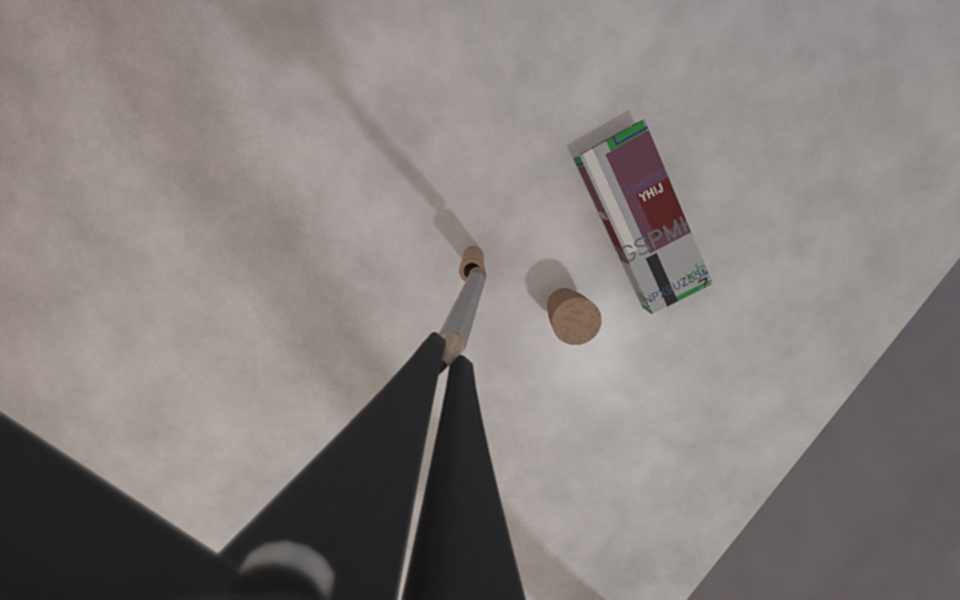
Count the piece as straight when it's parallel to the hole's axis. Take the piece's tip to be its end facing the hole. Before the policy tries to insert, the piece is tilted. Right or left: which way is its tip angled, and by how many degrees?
Right, 4 degrees

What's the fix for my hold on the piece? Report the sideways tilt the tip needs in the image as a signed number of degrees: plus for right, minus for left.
-4°

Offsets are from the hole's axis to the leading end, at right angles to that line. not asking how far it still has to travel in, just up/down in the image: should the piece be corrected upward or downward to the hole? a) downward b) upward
a

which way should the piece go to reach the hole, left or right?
left

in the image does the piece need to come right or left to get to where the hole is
left

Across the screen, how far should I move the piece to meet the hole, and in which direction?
4 mm to the left
